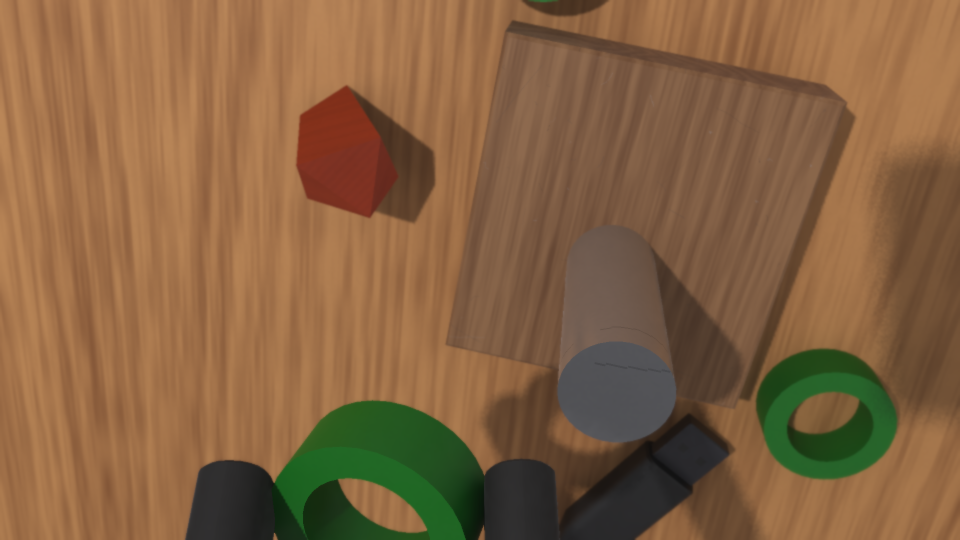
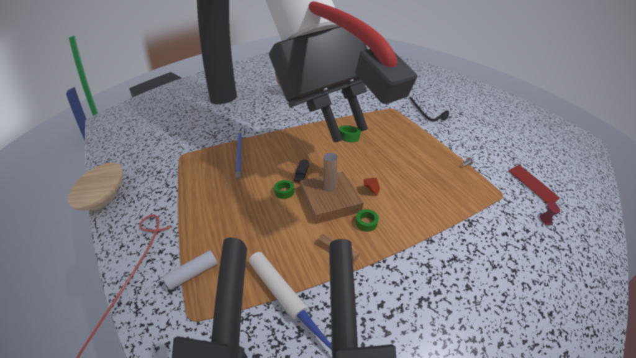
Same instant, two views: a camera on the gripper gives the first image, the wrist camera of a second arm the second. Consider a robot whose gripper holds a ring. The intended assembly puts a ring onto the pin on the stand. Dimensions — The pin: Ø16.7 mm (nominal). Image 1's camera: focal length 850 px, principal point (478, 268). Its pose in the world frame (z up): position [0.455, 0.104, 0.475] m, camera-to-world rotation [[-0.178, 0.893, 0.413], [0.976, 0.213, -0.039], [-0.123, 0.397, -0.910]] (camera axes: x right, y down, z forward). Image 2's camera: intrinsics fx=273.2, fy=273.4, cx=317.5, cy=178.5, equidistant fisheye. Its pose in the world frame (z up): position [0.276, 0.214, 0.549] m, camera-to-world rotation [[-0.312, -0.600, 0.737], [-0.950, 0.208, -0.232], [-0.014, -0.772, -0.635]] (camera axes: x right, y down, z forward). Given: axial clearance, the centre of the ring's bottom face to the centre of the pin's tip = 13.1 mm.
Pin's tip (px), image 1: (616, 393)
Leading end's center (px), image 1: (395, 482)
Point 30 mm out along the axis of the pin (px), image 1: (622, 538)
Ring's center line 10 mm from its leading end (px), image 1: (367, 532)
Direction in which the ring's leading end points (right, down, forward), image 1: [0.27, -0.41, 0.87]
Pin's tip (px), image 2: (330, 157)
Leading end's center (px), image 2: (348, 137)
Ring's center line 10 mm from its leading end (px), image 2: (349, 130)
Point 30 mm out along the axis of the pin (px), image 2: (331, 134)
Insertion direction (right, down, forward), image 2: [0.01, 0.77, 0.64]
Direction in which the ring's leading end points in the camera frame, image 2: [-0.10, 0.83, 0.55]
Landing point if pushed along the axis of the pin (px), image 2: (348, 146)
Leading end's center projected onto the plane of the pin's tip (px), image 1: (413, 427)
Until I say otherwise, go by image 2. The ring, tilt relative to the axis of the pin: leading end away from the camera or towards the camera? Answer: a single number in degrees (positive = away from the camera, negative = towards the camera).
-6
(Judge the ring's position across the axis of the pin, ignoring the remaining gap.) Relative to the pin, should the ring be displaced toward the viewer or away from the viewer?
Toward the viewer
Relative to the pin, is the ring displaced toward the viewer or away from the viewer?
Away from the viewer
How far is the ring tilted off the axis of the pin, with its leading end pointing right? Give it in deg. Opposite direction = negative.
-6
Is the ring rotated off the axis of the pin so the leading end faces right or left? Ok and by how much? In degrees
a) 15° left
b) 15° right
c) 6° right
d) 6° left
d
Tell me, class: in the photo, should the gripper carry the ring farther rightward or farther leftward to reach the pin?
It should carry it farther leftward.
